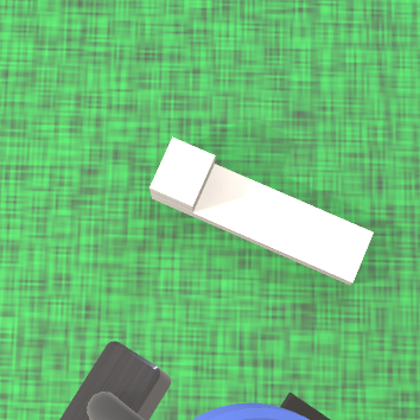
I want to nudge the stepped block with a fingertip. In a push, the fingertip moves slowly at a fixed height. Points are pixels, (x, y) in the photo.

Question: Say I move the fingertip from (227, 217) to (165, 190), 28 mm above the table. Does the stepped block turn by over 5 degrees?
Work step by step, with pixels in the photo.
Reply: In the photo, it goes mostly left.
The center of mass is at (240, 204).
The push's line passes below the center of mass.
Pushing left, below the center of mass, turns it clockwise.
Answer: Yes
